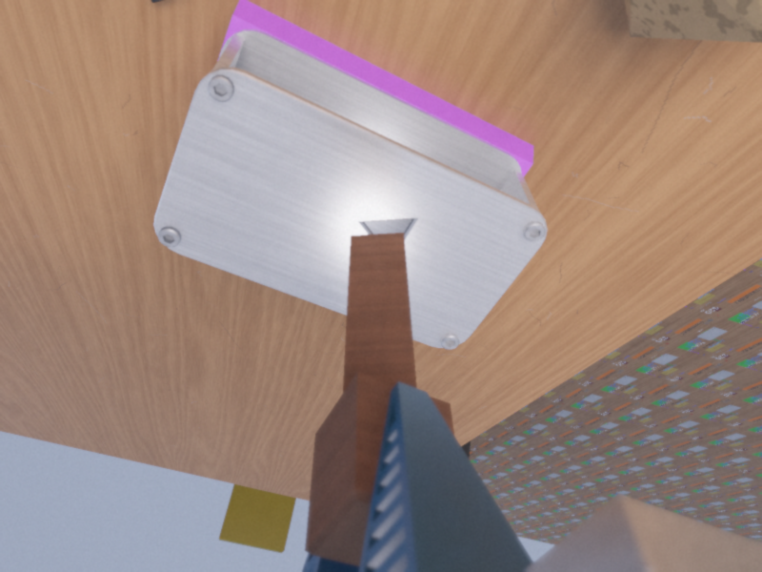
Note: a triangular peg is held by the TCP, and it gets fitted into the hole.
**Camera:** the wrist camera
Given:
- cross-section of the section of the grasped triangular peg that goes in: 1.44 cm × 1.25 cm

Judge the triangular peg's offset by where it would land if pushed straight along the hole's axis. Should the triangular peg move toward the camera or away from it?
away
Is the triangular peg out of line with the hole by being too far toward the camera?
Yes
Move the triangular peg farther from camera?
Yes
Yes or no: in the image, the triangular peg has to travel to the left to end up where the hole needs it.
No
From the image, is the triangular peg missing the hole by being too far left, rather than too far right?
Yes
